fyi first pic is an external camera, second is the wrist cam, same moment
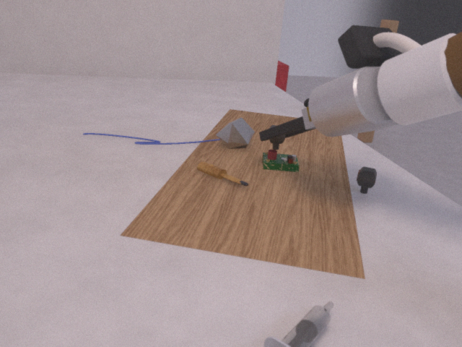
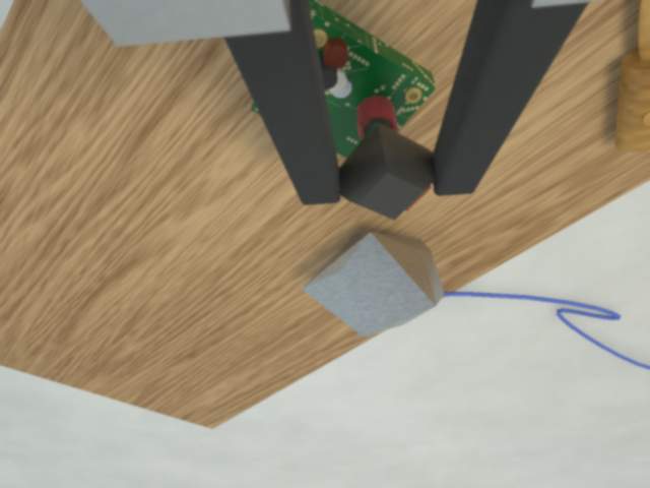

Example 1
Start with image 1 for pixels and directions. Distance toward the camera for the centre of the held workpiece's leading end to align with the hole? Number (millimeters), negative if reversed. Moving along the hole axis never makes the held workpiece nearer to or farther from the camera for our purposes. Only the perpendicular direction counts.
-2.5

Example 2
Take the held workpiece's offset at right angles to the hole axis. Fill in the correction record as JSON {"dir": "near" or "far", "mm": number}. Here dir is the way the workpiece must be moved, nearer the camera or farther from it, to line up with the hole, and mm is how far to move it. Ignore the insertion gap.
{"dir": "far", "mm": 2.5}

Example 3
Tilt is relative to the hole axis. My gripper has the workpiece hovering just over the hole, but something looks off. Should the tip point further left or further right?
Further left.

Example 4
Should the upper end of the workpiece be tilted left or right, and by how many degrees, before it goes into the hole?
Right, 3 degrees

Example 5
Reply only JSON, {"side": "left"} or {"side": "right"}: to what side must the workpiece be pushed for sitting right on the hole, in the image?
{"side": "left"}

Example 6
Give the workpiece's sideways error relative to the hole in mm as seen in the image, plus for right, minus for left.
+3.4 mm

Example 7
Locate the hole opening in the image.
(272, 150)

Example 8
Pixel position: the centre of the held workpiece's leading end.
(275, 148)

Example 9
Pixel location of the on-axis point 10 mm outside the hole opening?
(273, 143)

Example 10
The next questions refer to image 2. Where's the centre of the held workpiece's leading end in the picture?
(376, 129)

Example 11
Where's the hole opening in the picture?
(378, 131)

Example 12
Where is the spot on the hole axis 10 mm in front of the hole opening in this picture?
(380, 150)

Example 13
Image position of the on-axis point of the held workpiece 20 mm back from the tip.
(385, 171)

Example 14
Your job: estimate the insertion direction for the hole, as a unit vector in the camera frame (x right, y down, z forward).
[-0.02, -0.75, 0.67]

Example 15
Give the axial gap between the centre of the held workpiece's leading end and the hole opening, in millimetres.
4.2

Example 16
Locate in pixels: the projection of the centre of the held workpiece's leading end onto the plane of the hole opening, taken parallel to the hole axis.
(375, 121)

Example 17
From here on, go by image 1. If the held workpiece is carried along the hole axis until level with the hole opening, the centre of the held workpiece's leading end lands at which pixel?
(275, 151)

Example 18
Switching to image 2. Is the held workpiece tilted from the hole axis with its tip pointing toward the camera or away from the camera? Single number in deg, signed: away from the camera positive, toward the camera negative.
-1
